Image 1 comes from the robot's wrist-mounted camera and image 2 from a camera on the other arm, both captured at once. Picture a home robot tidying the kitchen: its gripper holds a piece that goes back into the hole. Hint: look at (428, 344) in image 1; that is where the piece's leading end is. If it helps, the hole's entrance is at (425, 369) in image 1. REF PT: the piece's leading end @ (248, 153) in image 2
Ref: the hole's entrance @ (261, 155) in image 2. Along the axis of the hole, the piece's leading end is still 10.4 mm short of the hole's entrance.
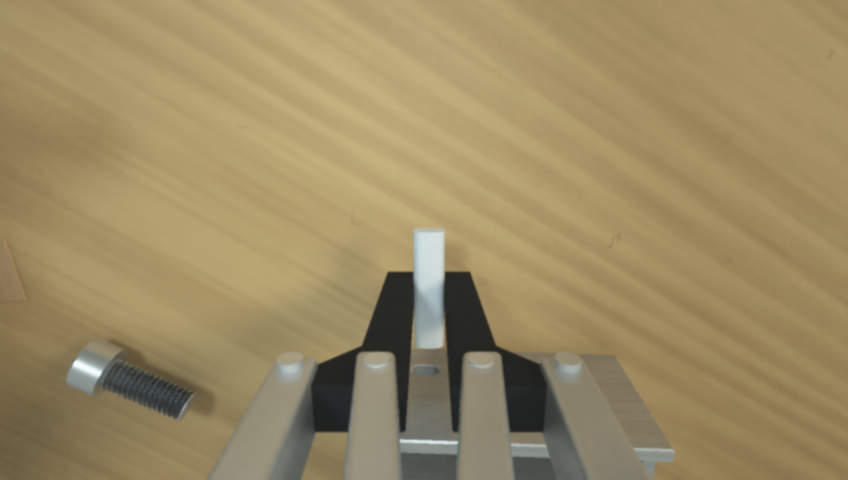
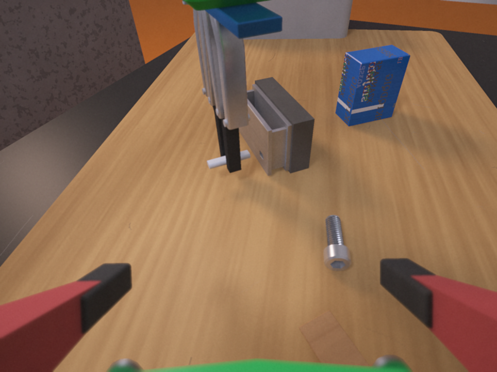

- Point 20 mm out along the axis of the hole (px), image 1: (426, 306)
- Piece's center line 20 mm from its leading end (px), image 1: (428, 276)
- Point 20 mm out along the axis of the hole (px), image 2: (237, 161)
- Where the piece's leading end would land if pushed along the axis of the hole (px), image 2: (260, 150)
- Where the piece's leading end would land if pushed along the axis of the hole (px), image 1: (428, 377)
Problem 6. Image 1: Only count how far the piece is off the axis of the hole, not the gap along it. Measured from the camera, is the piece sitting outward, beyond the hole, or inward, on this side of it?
Inward
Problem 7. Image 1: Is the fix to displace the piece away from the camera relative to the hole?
Yes
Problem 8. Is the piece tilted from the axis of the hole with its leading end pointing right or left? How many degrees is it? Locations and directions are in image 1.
1° right
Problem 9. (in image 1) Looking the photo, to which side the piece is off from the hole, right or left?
Right
